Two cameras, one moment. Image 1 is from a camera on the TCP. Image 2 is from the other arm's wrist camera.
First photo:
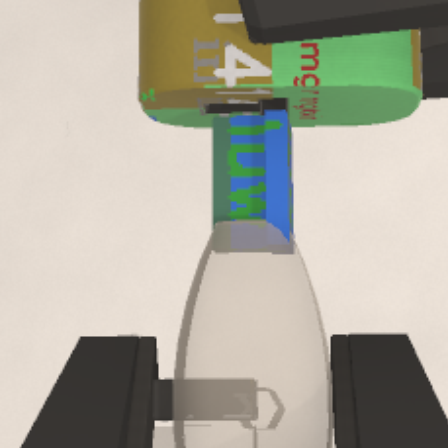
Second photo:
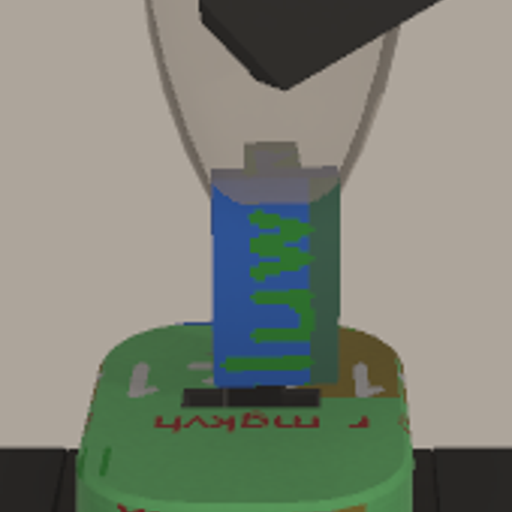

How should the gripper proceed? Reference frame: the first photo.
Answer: Roll the gripped part 4 degrees clockwise, as seen from its tail end. Shift the gripped part 0.6 mm left and 1.6 mm to the far side. Then push it straight in.

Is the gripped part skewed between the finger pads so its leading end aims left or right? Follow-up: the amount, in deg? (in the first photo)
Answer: 0 degrees
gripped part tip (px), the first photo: (251, 118)
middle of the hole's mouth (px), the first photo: (246, 108)
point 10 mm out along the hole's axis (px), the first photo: (247, 186)
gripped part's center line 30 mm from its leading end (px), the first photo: (254, 364)
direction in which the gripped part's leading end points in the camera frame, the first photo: [-0.01, -0.96, 0.28]
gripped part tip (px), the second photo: (273, 363)
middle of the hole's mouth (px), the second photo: (252, 381)
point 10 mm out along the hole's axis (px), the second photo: (252, 258)
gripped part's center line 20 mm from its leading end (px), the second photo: (272, 113)
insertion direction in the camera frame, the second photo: [0.00, 0.98, 0.19]
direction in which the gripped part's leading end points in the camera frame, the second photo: [0.00, 0.98, 0.19]
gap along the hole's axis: 1.7 mm
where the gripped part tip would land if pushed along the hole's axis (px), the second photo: (273, 384)
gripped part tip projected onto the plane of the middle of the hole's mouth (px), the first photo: (251, 105)

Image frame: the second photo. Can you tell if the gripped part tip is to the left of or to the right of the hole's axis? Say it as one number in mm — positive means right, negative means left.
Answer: 1.6

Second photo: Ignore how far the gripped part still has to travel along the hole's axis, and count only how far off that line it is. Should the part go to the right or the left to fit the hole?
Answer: It should go to the left.
